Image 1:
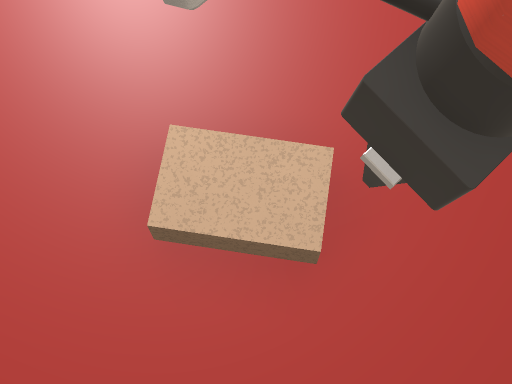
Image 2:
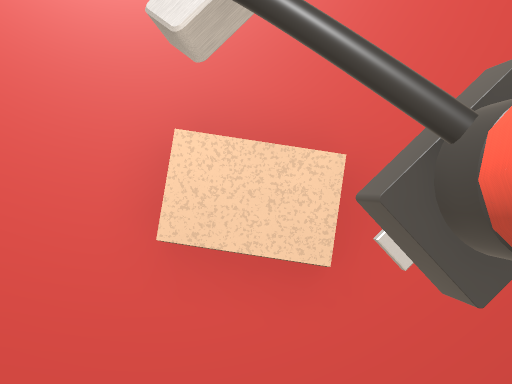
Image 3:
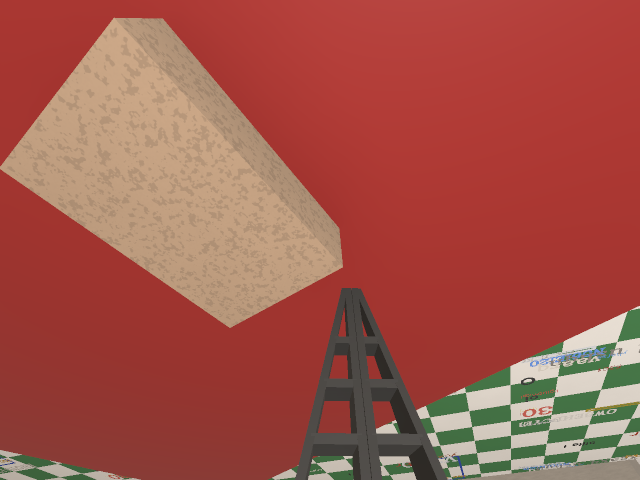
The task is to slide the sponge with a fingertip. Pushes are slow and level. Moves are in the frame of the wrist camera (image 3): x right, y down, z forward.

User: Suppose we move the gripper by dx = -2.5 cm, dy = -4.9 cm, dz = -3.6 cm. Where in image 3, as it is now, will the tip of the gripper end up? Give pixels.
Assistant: (293, 176)

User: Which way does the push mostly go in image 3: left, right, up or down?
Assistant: up

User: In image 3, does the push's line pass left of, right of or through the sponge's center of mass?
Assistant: Right of it

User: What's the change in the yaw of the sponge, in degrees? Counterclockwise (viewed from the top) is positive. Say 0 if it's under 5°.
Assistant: 28

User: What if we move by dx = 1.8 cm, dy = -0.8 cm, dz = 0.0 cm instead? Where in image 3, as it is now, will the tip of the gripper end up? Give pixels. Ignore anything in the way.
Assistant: (388, 275)

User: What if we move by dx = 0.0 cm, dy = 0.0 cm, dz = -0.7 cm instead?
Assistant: (352, 294)
